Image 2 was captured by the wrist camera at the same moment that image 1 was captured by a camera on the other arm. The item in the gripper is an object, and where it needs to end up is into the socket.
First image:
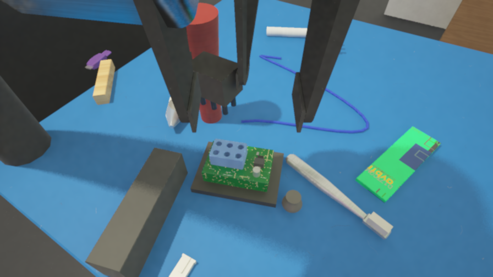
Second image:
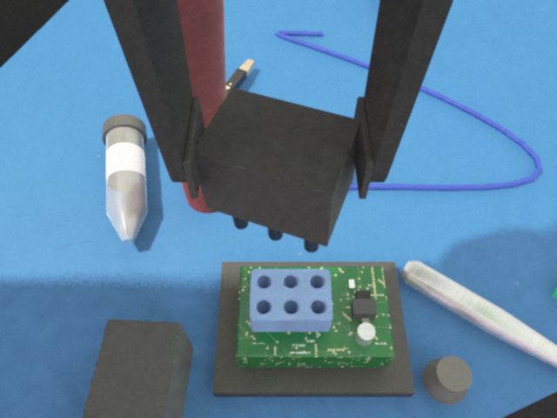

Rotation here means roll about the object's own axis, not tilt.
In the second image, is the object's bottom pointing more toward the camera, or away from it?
away
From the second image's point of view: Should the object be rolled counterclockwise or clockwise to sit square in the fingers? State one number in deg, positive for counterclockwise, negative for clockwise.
22
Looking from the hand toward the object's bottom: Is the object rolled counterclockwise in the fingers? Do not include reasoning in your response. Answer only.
no
